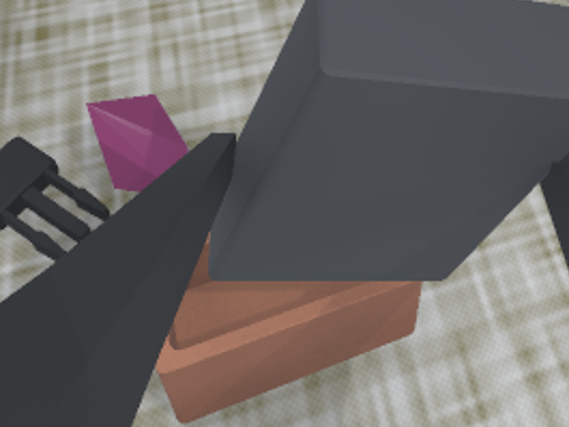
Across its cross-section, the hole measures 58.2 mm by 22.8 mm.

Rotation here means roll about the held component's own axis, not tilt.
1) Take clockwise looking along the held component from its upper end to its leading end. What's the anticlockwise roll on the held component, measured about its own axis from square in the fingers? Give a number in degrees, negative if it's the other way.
7

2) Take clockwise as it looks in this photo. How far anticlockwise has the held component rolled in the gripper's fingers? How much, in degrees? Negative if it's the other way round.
7

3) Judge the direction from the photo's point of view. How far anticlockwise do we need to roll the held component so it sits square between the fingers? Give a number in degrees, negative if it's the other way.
-7

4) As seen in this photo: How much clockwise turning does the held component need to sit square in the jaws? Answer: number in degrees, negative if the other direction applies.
7
